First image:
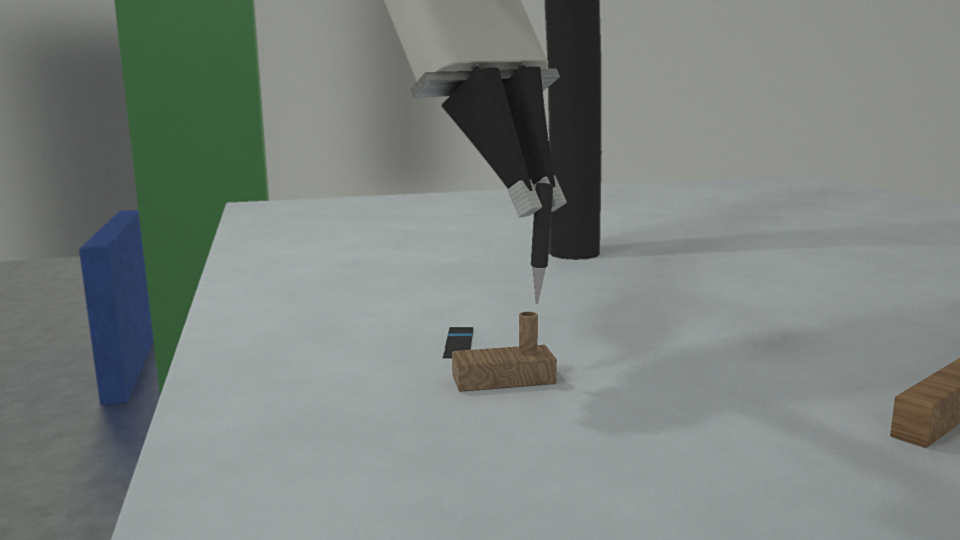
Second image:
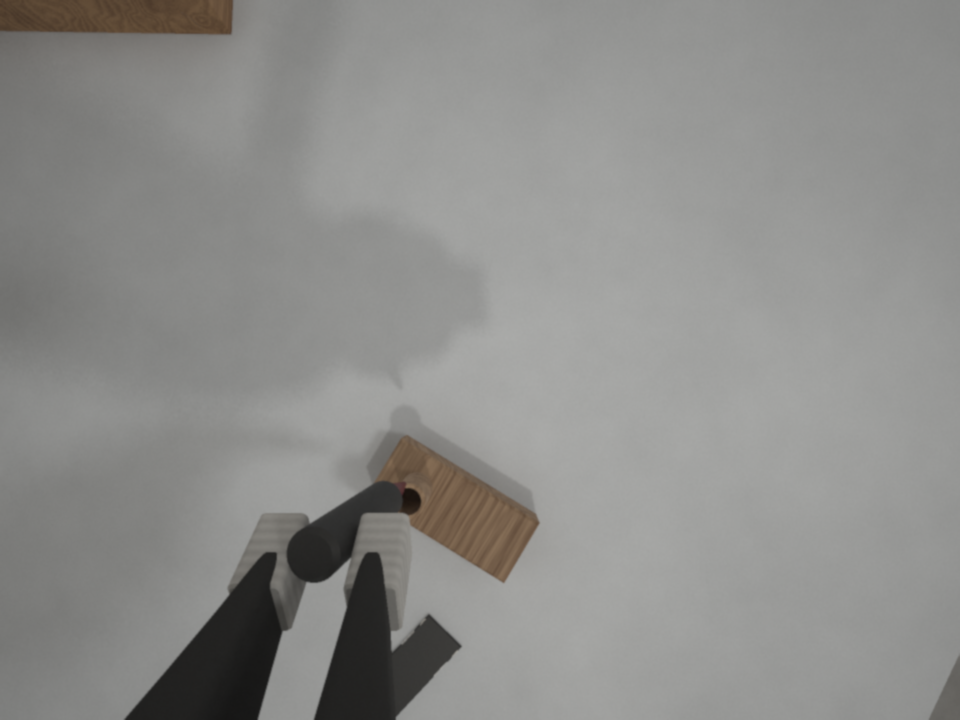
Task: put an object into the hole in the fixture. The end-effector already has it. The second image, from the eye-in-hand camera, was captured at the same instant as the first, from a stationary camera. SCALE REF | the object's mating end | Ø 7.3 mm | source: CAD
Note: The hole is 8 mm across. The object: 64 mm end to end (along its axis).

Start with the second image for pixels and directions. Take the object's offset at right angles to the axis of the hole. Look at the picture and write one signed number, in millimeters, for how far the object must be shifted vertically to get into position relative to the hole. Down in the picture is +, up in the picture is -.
+6.3 mm
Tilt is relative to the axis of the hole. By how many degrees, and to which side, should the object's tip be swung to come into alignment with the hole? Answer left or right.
5 degrees, left
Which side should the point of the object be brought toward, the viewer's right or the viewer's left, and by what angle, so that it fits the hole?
The viewer's left, 5°
